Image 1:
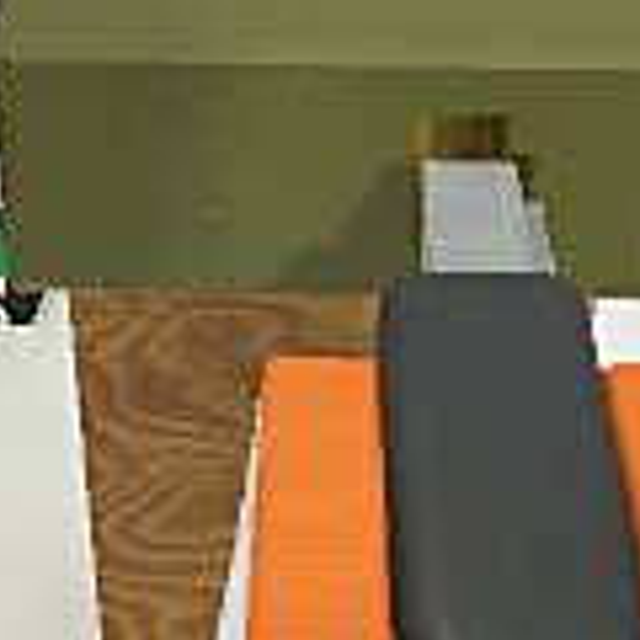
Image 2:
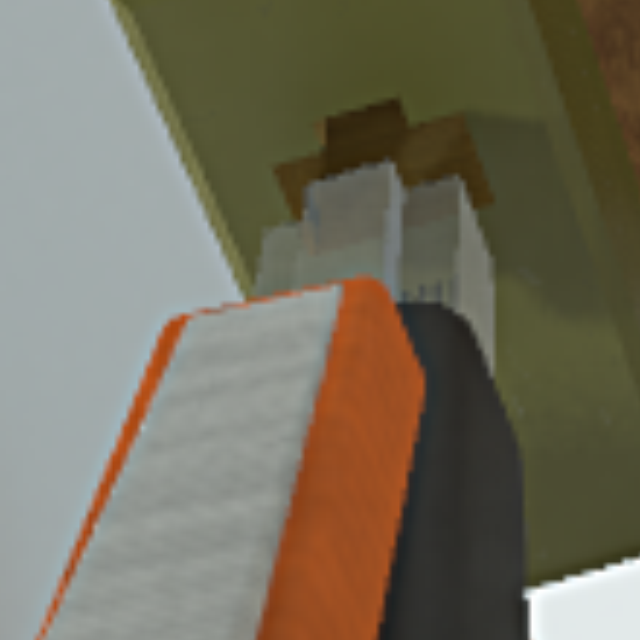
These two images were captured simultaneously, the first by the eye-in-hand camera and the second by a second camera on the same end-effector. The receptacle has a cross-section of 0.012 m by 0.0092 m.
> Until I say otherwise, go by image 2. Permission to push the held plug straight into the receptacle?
Yes. It's lined up and straight, so slide it straight in.
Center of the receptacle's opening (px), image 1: (459, 183)
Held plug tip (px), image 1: (464, 227)
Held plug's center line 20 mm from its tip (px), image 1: (483, 399)
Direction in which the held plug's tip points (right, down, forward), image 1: [0.01, -0.60, 0.80]
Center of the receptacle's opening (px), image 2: (385, 185)
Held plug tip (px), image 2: (380, 244)
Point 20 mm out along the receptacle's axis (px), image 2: (367, 407)
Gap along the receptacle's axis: 6.1 mm
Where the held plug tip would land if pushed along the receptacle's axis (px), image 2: (385, 185)
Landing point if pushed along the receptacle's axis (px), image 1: (459, 183)
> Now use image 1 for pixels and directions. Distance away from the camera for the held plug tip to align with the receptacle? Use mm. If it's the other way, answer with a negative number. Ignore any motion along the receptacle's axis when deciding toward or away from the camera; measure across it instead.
0.0
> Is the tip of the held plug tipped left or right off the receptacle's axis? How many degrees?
0.0°
